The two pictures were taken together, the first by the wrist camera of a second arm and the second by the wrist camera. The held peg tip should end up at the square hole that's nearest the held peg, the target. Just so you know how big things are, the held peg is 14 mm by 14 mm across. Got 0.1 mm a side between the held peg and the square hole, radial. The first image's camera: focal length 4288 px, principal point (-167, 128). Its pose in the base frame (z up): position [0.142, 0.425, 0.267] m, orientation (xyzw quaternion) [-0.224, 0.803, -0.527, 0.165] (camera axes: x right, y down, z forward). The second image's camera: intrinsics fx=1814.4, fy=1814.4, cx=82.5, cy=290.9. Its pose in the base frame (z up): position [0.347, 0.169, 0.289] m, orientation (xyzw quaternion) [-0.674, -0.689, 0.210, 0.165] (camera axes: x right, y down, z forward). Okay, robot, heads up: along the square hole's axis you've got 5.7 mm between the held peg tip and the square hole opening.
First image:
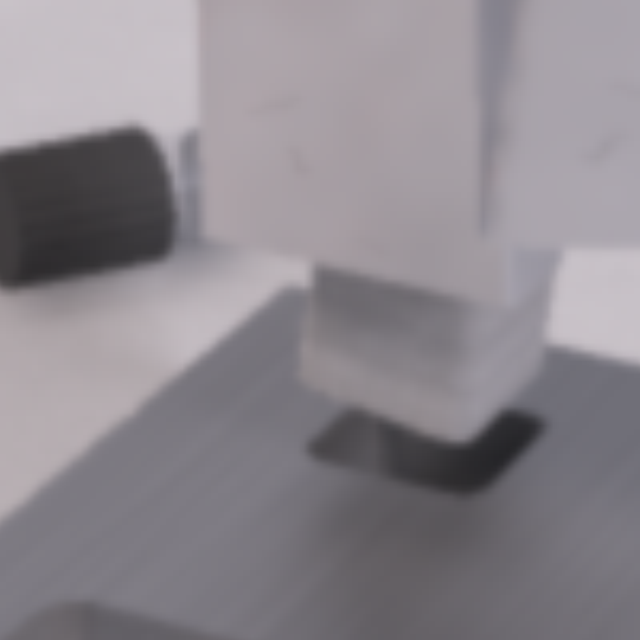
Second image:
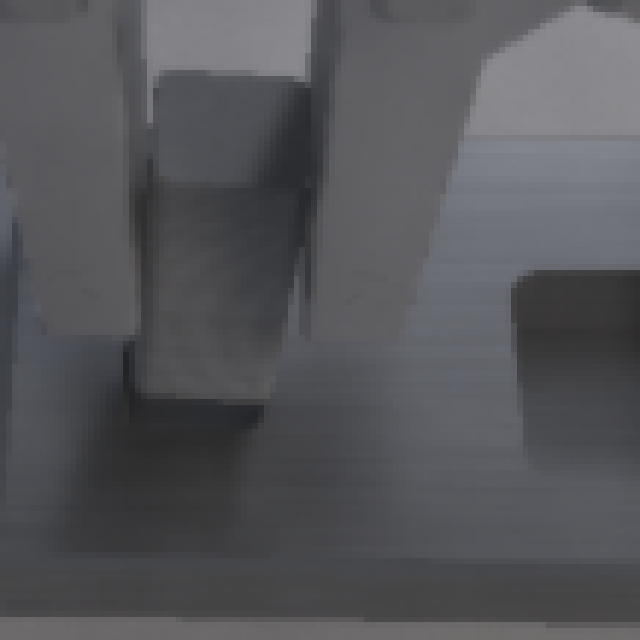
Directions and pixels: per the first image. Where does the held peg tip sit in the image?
(420, 371)
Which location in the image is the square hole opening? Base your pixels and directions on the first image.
(427, 437)
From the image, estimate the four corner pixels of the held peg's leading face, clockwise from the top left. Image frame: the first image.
(288, 382), (378, 296), (550, 361), (464, 451)
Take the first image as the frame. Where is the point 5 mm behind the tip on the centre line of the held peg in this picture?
(428, 314)
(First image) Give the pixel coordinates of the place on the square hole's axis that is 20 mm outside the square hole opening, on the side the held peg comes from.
(434, 186)
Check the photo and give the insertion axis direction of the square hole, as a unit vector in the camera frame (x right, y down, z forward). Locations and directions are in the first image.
[0.03, 0.92, 0.39]
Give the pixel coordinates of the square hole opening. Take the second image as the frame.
(193, 369)
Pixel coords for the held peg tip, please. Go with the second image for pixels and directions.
(203, 344)
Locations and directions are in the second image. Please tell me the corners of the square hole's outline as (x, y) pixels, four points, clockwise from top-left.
(125, 309), (261, 310), (263, 431), (122, 430)
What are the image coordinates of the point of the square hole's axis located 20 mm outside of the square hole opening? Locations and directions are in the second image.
(192, 268)
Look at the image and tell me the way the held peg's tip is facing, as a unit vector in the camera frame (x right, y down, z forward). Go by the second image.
[-0.03, 0.62, 0.78]
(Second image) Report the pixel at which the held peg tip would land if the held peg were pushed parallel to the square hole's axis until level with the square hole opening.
(203, 371)
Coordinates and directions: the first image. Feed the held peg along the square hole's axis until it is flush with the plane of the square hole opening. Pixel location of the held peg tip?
(418, 442)
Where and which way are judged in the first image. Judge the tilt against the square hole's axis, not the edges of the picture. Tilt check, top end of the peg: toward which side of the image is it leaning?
Right
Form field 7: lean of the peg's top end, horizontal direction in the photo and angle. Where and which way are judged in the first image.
Right, 5°
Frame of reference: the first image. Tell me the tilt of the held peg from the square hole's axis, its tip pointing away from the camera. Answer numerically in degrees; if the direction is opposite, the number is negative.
7
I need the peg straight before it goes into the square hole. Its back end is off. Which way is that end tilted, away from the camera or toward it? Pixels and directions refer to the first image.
Toward the camera.
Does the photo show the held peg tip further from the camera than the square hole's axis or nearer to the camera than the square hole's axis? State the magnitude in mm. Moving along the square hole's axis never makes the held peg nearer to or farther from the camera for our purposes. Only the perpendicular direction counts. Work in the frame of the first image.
Nearer, 0.8 mm
